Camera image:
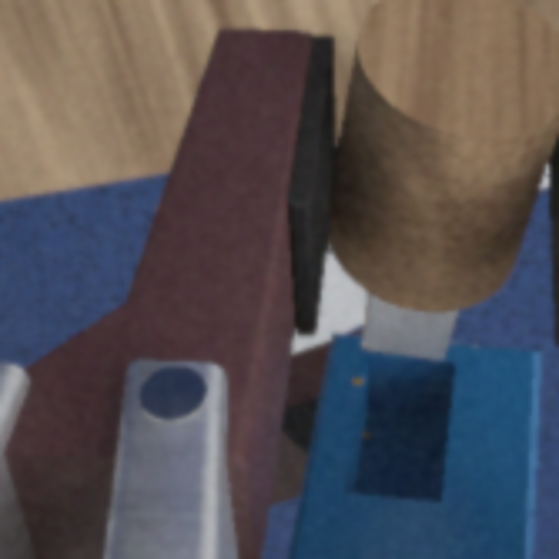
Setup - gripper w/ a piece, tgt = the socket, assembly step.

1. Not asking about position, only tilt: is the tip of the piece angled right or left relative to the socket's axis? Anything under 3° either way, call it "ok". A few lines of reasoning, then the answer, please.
Tip at [405, 293]
30 mm back along its center line: [461, 75]
If it were straight, that would be at [411, 66]
The difference has a component of 50.7 px right
At about 11.04 px/mm, that's 50.7 / 11.04 = 4.6 mm
Its back end leans asin(4.6 / 30) = 9° that way, so its tip points left
Answer: Left

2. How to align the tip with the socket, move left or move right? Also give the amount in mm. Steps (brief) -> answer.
Tip at [405, 293], socket at [402, 424]
Gap along the axis ≈ 21.9 mm
Pushed straight in, it lands at [402, 425]
Its miss has a component of 0.3 px right
Scale that way ≈ 8.71 px/mm
Offset = 0.3 / 8.71 = 0.0 mm
Answer: 0.0 mm

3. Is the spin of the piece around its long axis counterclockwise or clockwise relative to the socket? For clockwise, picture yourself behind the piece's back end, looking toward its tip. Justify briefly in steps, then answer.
Across its tip, its midline runs from [368, 288] to [442, 299]
Matched to the socket, that would run from [368, 286] to [442, 300]
So it's rolled about 3° counterclockwise
Answer: Counterclockwise

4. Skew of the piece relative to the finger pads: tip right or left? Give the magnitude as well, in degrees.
Left, 9°

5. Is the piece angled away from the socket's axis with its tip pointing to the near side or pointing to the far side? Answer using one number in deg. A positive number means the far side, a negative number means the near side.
1
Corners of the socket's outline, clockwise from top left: [367, 354], [455, 362], [441, 502], [344, 492]
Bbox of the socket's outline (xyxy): [344, 354, 455, 502]
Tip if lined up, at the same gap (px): [405, 293]
